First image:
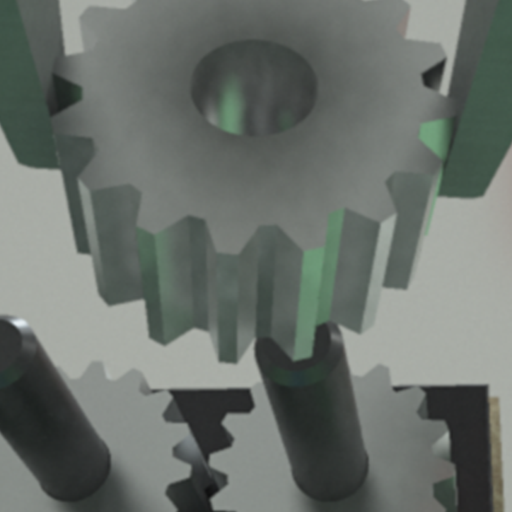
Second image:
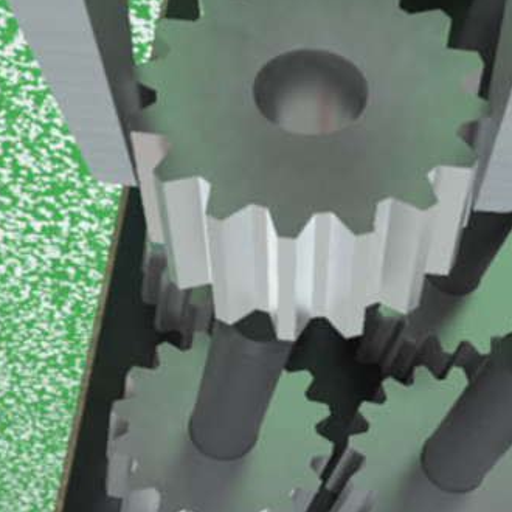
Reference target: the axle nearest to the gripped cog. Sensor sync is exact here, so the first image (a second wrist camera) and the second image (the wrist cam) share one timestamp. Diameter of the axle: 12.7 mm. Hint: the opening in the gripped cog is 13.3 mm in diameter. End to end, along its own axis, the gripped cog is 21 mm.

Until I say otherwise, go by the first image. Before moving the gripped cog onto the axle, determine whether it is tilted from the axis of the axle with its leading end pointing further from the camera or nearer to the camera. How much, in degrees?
Further, 3 degrees
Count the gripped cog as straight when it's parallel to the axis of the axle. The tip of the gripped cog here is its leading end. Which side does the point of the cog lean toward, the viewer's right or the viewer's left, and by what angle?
The viewer's left, 10°
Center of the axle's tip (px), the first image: (297, 340)
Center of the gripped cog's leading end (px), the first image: (251, 208)
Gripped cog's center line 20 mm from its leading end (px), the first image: (254, 94)
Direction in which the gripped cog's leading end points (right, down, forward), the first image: [-0.04, 0.54, 0.84]
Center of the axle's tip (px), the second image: (259, 315)
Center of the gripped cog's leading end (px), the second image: (307, 202)
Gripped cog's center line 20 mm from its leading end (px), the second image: (310, 98)
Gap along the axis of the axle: 31 mm
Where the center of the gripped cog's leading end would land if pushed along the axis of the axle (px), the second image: (268, 318)
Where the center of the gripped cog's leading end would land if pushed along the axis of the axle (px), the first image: (287, 338)
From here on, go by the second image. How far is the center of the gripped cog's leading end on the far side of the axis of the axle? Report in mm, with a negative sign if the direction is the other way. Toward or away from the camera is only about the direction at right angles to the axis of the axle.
0
